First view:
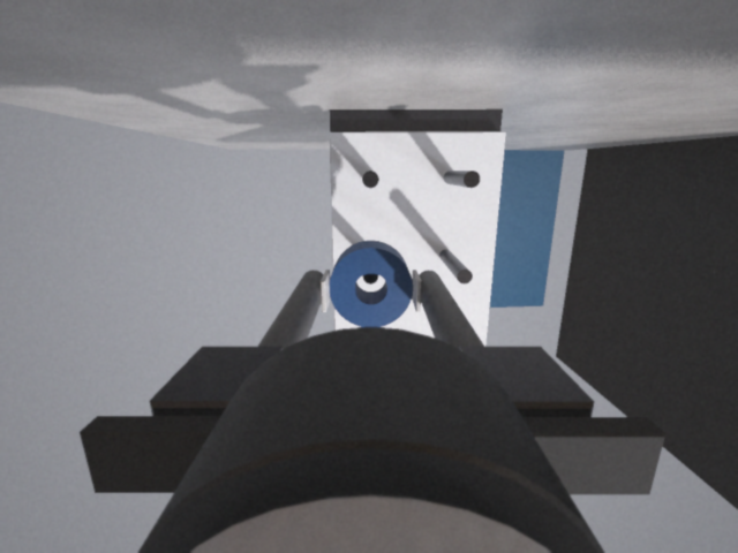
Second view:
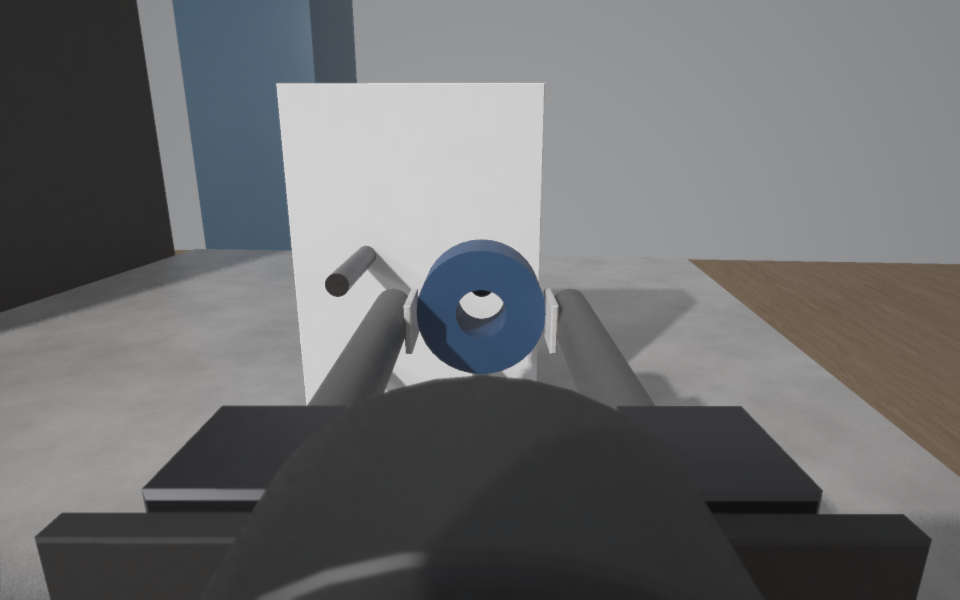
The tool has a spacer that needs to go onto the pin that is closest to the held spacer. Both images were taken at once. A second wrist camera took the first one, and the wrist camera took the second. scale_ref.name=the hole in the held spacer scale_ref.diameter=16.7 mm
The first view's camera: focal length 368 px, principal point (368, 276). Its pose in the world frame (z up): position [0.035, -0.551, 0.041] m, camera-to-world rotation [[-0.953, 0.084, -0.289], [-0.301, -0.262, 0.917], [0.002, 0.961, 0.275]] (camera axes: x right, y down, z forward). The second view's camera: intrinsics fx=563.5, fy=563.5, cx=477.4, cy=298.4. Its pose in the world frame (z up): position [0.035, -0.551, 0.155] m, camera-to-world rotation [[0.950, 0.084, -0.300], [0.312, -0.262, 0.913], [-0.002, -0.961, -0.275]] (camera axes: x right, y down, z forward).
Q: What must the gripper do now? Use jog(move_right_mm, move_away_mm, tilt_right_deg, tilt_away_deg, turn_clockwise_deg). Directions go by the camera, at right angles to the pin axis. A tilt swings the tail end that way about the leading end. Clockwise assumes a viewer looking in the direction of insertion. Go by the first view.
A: jog(-0.1, 2.1, 0, 0, 0)
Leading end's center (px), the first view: (370, 277)
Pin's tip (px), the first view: (370, 276)
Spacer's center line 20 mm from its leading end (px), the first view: (371, 288)
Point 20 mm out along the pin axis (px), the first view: (370, 287)
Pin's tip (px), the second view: (481, 285)
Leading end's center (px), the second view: (481, 296)
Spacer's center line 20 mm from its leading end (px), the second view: (481, 313)
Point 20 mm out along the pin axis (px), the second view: (481, 299)
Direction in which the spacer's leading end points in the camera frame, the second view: [0.01, -0.27, 0.96]
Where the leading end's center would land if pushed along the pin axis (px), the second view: (481, 290)
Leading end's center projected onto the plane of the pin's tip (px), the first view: (370, 273)
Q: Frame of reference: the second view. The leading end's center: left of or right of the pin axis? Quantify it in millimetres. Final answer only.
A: Left, 0.1 mm
